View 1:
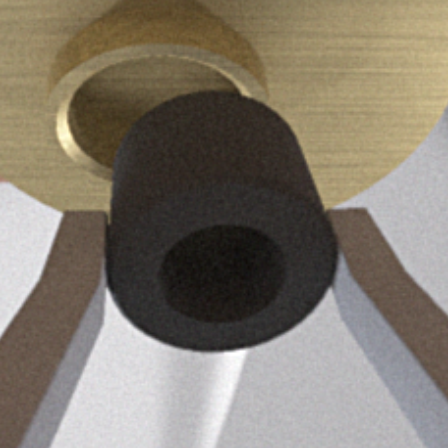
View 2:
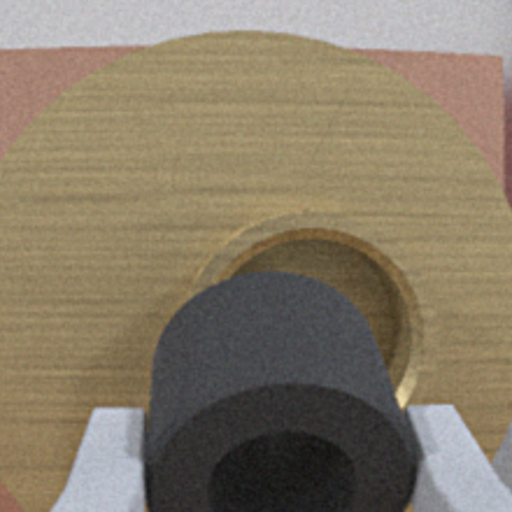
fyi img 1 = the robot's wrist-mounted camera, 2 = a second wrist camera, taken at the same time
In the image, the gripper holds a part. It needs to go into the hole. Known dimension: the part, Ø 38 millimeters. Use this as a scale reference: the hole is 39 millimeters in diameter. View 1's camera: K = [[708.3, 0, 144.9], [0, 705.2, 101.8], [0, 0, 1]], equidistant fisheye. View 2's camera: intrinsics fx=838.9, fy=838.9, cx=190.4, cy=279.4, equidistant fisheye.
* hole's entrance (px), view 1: (157, 129)
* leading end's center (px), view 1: (209, 178)
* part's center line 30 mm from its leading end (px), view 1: (223, 275)
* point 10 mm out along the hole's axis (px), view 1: (158, 166)
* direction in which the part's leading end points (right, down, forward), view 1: [0.00, -0.43, 0.90]
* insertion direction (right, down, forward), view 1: [0.00, -0.73, 0.69]
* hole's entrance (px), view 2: (312, 344)
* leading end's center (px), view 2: (266, 374)
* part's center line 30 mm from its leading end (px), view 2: (282, 491)
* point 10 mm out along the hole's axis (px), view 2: (320, 353)
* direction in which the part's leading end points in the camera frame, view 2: [0.00, -0.43, 0.90]
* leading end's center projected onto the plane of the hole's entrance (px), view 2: (259, 358)
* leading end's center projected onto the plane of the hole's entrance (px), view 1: (204, 121)

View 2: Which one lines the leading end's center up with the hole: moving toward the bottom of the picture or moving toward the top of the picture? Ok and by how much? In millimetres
up, 2.6 mm

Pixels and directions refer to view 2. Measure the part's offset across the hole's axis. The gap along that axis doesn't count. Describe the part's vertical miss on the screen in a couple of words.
Too far down

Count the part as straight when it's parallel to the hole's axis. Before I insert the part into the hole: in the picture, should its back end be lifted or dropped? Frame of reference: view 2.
Lifted

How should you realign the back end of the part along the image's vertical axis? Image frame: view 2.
Tilt it up

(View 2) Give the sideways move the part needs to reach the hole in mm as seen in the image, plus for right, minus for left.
+9.8 mm

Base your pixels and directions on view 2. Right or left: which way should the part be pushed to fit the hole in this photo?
It should be pushed to the right.
